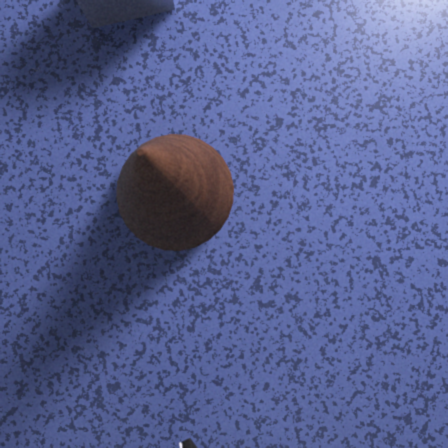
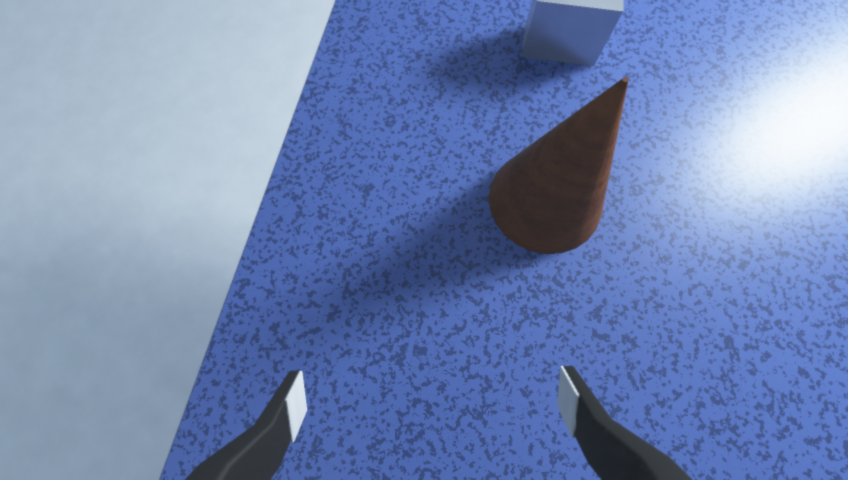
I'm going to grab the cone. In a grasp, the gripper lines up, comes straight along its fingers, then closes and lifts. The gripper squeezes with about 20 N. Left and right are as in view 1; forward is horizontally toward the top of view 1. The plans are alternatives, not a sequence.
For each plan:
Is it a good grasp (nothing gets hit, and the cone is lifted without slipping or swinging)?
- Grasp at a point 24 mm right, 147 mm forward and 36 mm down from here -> Yes.
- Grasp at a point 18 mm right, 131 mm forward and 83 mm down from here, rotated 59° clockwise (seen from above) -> Yes.
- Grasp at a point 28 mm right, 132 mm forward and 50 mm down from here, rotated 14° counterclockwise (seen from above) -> Yes.
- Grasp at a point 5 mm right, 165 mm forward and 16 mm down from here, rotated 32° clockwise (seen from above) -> No.
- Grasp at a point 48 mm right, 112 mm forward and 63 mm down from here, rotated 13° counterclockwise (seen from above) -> No.
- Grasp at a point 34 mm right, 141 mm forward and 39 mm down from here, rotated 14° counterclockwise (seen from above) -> Yes.
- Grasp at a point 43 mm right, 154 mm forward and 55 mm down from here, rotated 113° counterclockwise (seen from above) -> No.
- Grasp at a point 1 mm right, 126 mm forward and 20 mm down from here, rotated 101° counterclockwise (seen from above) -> No.
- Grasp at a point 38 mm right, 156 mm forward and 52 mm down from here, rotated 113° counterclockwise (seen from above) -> No.
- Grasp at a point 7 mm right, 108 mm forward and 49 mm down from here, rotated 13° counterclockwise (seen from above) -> No.
